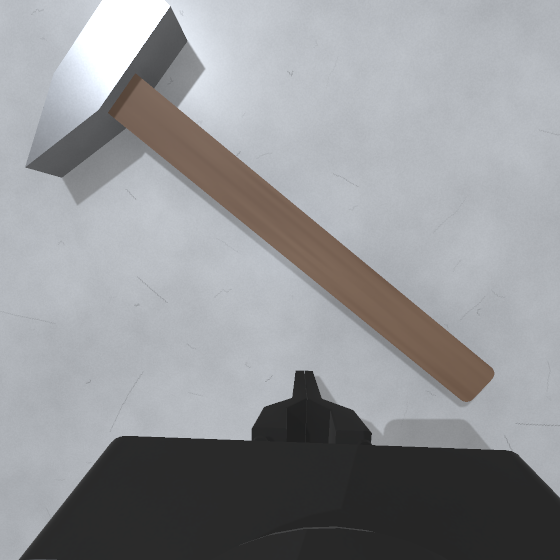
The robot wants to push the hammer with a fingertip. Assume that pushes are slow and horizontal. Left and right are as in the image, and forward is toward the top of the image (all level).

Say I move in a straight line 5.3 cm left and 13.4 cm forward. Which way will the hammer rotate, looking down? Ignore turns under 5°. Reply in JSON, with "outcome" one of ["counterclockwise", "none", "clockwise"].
{"outcome": "counterclockwise"}
